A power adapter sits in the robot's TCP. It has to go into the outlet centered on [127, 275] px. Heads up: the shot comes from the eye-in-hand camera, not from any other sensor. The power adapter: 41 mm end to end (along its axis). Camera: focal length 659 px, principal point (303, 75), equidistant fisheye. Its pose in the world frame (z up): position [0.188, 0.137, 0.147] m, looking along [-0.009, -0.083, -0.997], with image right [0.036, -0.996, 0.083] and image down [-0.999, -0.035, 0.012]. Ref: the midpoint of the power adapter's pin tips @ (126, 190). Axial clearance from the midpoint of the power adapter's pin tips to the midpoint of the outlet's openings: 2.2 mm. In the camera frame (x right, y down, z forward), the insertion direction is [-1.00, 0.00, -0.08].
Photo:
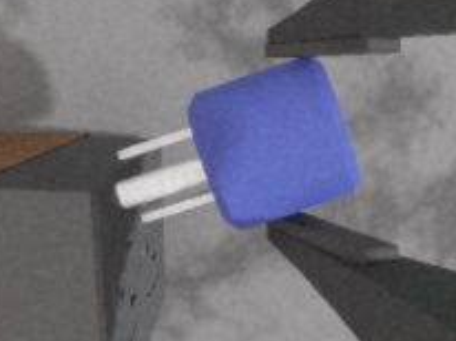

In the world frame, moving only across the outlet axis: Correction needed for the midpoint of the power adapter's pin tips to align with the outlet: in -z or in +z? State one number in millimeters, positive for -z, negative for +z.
9.3
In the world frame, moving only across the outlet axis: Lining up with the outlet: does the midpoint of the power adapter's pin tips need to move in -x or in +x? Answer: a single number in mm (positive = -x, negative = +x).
19.6
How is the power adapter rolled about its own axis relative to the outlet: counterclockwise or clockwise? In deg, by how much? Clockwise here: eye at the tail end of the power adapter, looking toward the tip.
Clockwise, 0.7°
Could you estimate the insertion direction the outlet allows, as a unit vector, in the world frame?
[-0.03, 1.00, 0.00]
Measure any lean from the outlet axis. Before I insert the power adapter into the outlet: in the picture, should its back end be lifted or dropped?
Dropped
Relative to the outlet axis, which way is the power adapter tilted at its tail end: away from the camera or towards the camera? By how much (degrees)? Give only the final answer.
Towards, 6.3°
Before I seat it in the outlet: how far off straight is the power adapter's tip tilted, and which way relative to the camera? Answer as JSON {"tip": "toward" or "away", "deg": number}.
{"tip": "away", "deg": 6.3}
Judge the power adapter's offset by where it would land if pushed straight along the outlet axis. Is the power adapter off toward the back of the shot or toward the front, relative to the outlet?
Toward the front
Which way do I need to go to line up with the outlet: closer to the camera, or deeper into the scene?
Deeper into the scene.
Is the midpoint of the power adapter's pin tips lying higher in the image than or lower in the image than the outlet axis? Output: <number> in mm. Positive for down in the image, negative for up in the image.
-16.7
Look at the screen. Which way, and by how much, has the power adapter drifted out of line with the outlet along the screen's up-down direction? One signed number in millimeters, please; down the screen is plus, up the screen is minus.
-16.7 mm
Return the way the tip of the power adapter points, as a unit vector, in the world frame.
[-0.35, 0.93, -0.02]
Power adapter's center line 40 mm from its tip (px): (331, 121)
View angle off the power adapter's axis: 75.2°
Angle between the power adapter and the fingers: 65.1°
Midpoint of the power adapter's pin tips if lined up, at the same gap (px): (138, 275)
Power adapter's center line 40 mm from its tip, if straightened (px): (341, 190)
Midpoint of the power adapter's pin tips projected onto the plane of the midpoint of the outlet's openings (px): (114, 190)
